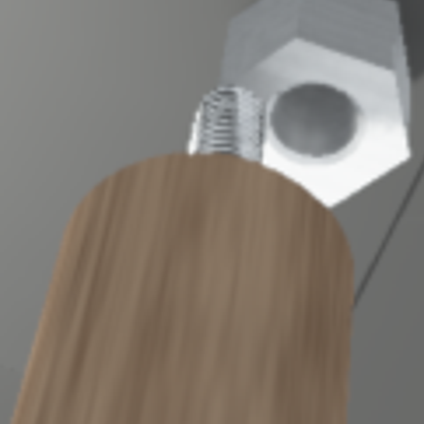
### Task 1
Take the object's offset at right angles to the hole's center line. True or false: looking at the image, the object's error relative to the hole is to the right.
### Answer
False
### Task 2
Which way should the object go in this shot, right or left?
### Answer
It should go right.
